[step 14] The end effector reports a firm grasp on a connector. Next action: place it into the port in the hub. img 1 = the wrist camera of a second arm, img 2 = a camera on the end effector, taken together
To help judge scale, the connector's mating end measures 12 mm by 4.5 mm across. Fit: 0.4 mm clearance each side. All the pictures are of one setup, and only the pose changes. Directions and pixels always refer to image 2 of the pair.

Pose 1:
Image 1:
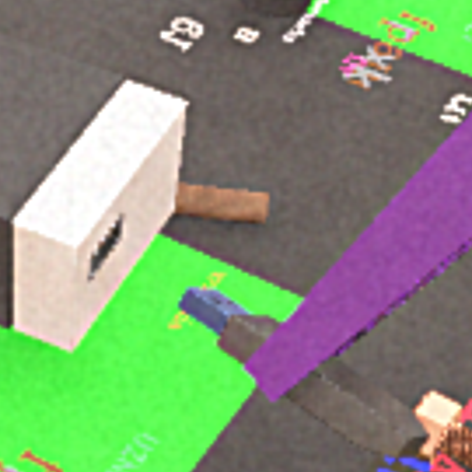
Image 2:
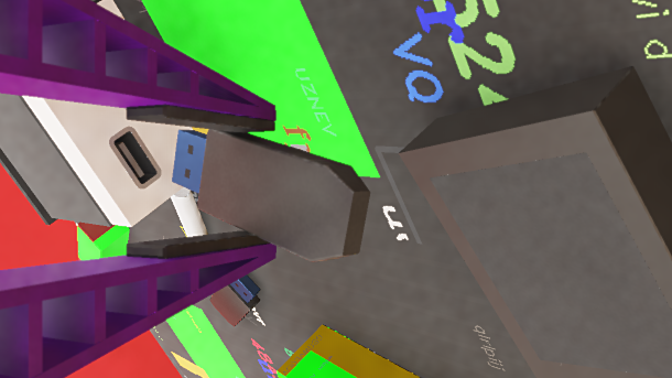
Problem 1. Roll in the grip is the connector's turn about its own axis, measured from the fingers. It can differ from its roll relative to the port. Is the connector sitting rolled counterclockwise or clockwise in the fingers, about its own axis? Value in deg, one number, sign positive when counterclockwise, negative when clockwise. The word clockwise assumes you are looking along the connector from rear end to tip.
1

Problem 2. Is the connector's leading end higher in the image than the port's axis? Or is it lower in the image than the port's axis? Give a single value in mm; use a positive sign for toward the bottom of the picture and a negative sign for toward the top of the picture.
0.3

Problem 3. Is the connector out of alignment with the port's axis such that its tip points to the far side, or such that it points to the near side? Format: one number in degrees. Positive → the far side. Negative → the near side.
-9

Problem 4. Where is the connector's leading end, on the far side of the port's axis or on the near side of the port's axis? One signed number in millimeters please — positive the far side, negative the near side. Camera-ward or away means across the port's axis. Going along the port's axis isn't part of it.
2.8

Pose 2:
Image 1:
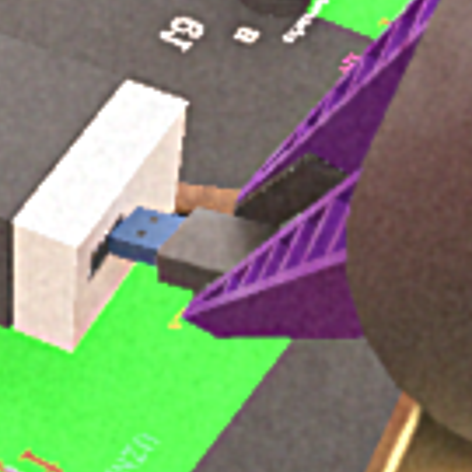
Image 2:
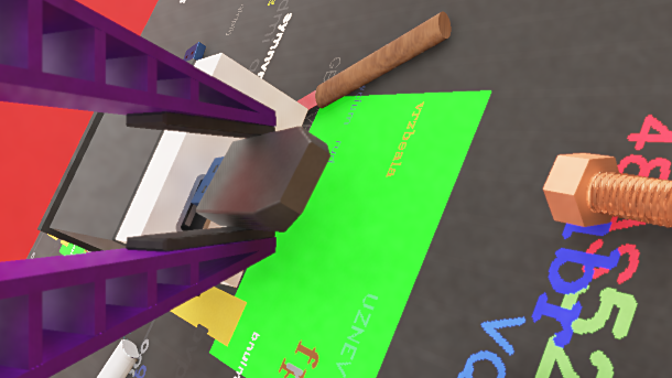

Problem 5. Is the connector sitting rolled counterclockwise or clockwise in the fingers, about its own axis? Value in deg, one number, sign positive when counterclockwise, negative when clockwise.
-30

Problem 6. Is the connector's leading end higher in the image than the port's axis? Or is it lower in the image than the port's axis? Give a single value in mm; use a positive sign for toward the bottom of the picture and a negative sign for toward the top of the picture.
-5.6

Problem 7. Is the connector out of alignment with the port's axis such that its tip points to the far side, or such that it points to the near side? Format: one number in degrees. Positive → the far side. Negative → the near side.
10

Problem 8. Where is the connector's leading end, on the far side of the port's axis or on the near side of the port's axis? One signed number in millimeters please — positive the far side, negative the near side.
2.1
